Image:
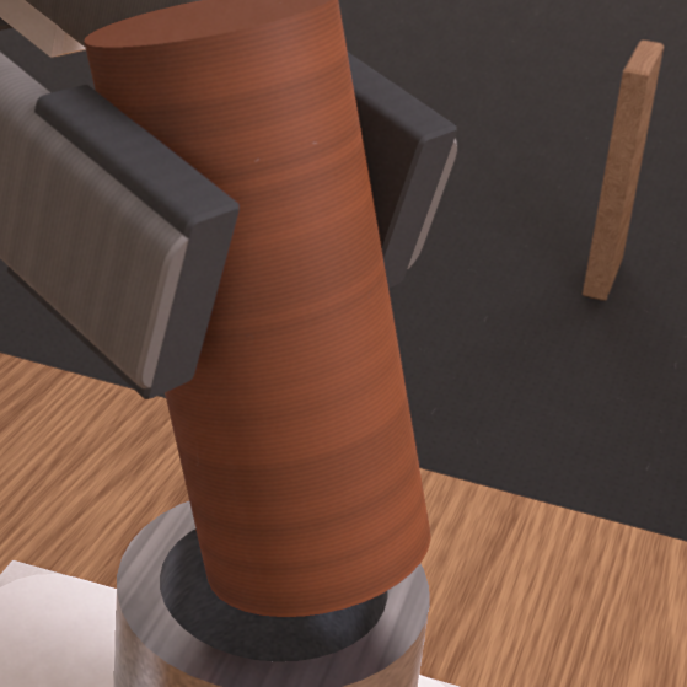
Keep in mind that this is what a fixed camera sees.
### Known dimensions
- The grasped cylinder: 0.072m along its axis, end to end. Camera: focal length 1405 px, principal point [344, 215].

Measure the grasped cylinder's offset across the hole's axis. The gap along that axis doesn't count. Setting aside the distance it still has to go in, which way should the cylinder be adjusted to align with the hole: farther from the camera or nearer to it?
Farther

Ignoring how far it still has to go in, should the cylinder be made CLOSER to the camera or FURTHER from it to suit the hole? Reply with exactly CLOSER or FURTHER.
FURTHER

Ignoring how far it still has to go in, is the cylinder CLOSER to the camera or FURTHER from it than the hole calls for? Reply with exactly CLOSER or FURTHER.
CLOSER

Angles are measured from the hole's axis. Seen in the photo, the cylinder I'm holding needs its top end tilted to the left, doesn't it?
No

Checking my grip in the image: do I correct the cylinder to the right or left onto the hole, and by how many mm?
Left, 5.6 mm

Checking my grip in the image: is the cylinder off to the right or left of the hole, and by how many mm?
Right, 5.6 mm

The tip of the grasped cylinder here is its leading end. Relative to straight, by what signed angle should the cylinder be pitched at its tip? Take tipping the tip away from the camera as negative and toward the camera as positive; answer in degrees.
-7°
